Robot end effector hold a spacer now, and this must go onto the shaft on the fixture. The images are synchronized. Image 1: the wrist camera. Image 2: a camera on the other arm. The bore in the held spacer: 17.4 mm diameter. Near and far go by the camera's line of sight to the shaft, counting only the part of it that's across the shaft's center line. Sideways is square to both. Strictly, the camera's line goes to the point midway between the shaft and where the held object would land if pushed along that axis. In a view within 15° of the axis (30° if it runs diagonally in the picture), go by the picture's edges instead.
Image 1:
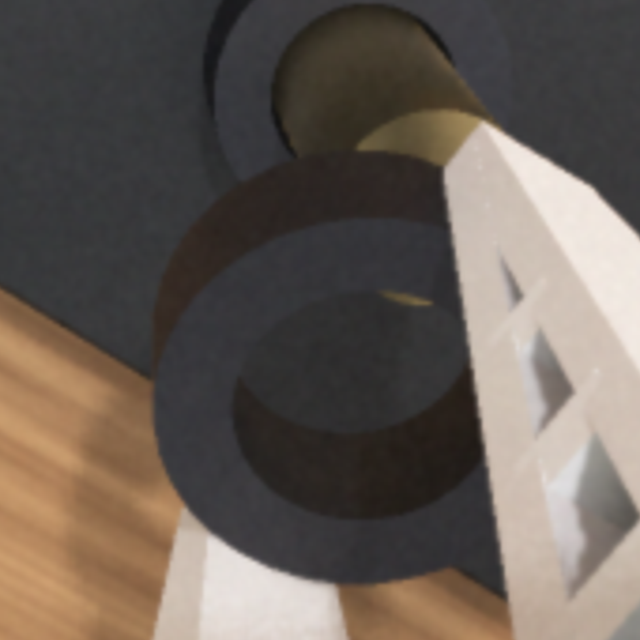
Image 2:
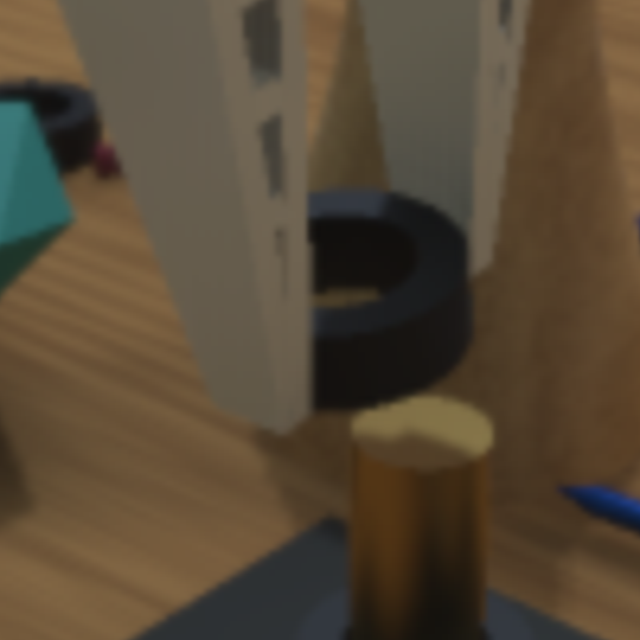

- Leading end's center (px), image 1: (351, 326)
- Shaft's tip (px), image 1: (433, 208)
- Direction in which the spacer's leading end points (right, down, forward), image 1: [-0.01, -0.32, 0.95]
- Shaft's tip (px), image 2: (422, 431)
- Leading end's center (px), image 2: (342, 336)
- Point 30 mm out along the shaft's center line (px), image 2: (430, 179)
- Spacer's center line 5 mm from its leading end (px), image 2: (338, 296)
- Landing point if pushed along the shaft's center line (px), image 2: (341, 443)
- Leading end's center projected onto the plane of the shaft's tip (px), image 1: (321, 253)

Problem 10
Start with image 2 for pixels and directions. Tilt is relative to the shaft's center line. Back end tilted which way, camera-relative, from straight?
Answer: Toward the camera.

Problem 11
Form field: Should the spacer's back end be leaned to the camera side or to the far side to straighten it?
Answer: The back end should be leaned 7.2° to the far side.

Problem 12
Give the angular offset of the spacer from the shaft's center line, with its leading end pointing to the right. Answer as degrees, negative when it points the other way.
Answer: 4.9

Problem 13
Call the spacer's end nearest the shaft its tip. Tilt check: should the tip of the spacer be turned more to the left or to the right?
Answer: left

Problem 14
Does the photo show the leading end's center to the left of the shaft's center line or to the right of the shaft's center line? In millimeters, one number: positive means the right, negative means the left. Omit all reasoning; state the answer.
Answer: -8.8

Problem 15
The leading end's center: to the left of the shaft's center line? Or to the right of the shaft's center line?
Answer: Left

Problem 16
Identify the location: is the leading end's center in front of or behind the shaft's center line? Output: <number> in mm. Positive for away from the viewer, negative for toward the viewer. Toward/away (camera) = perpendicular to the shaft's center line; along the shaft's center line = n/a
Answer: -2.8

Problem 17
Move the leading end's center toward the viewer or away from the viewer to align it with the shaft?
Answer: Away
